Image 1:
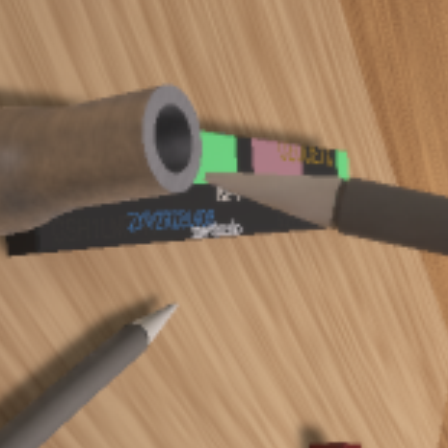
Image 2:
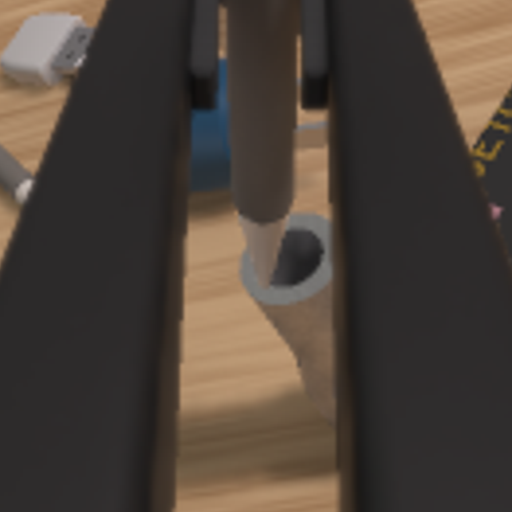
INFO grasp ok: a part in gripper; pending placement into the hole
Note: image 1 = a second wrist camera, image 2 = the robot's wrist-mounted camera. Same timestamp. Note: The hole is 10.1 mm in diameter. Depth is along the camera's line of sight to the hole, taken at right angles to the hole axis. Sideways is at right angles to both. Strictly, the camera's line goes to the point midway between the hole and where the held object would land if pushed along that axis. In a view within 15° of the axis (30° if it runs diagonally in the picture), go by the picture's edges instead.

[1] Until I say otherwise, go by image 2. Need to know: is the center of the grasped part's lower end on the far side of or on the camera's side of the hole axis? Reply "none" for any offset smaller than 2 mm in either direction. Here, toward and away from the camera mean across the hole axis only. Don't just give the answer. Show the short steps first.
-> Image 2: tip at (264, 284), hole at (290, 257)
Image 1: tip at (206, 176), hole at (173, 138)
Let g be the gap along the axis, d the offset away from image 2's camera, and s the offset to the right in image 2
s ≈ -5.0 mm
In image 2 it looks -1.1 mm out along the axis: 0.64 g + 0.77 d + 0.02 s = -1.1
In image 1 it looks 5.6 mm across the axis (down is positive): -0.83 d + 0.55 s = 5.6
Solving: g = 10.5 mm, d = -10.1 mm
=> Camera's side
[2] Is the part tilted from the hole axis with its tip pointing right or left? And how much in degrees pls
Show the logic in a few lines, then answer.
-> Tip at (264, 284)
30 mm back along its center line: (262, 137)
If it were straight, that would be at (166, 146)
The difference has a component of 84.2 px right
At about 8.96 px/mm, that's 84.2 / 8.96 = 9.4 mm
Its rear end leans asin(9.4 / 30) = 18° that way, so its tip points left
=> 18° left
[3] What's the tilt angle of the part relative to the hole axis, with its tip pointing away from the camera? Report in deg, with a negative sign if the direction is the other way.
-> 11
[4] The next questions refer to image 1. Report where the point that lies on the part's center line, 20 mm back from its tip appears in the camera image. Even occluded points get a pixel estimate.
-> (351, 206)
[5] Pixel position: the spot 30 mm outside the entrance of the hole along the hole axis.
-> (361, 109)
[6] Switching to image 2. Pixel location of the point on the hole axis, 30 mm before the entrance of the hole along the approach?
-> (206, 129)
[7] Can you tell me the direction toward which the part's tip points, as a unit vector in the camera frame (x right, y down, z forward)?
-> [0.00, 0.75, 0.66]
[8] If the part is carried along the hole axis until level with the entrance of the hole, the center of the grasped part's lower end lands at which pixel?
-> (292, 323)
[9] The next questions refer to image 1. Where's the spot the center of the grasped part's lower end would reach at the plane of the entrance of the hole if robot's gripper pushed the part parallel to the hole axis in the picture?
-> (142, 186)
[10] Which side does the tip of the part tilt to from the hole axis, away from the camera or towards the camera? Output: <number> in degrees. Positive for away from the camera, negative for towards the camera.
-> -10
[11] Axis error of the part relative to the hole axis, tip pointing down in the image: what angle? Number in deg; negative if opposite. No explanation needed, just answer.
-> -18
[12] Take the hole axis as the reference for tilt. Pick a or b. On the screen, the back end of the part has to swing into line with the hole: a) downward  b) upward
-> b
